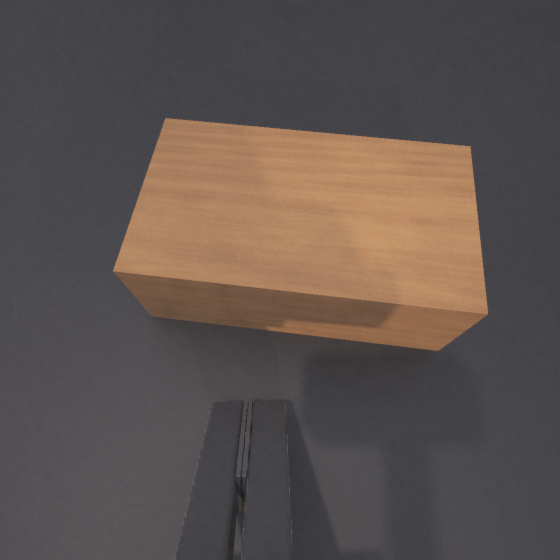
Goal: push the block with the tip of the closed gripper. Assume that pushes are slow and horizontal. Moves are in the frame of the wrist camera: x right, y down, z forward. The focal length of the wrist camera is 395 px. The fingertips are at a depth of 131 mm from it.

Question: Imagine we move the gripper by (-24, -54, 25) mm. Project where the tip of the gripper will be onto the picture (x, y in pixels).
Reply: (193, 257)

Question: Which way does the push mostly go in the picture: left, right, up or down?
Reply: up

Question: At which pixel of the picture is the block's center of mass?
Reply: (303, 235)

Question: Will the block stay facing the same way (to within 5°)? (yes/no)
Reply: no

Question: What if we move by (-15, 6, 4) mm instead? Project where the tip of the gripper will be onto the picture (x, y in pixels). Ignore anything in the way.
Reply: (207, 428)

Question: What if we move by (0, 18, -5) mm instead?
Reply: (247, 478)

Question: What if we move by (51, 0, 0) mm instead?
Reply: (402, 415)

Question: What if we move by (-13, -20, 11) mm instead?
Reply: (214, 349)

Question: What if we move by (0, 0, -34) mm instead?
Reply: (238, 463)

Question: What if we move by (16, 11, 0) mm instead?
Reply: (297, 449)
